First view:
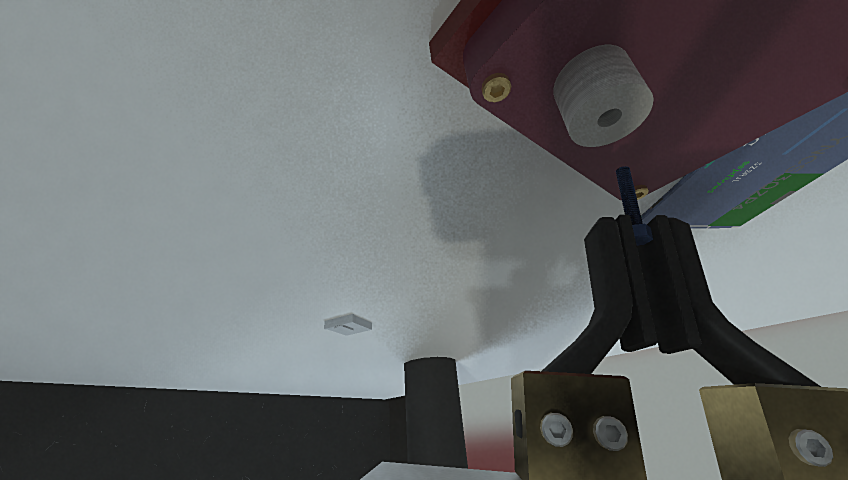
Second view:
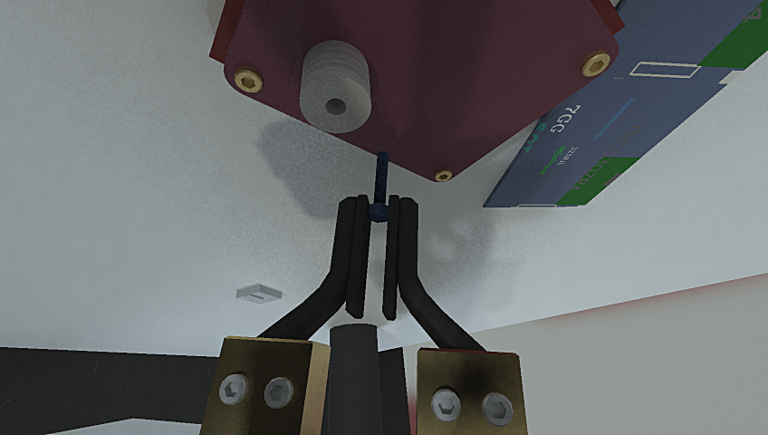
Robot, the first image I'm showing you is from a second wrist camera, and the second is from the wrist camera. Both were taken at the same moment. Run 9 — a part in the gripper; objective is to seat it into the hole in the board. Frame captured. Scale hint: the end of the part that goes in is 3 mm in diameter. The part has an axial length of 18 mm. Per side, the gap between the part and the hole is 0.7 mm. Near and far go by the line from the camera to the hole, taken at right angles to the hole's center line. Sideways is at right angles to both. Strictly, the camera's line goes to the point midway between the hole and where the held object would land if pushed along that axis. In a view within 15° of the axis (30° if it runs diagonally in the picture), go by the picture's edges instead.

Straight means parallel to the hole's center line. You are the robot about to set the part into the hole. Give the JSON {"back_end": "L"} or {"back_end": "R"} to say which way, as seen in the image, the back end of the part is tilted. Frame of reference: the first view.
{"back_end": "L"}
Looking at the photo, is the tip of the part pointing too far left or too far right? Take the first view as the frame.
It's pointing too far right.
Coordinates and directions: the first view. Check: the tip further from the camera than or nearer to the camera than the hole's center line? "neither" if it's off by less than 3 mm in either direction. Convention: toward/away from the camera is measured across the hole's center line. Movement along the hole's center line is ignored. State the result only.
further
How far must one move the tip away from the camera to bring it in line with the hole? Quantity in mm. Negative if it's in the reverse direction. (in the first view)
-18.0
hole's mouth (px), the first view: (609, 118)
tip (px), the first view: (622, 169)
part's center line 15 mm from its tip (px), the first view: (635, 227)
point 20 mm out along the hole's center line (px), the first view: (651, 200)
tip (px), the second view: (383, 153)
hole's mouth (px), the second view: (336, 107)
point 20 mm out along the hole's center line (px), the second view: (335, 181)
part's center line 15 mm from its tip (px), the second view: (379, 205)
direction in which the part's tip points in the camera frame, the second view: [0.06, -0.90, 0.42]
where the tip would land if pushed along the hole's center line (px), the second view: (383, 152)
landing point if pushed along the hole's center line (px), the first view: (622, 168)
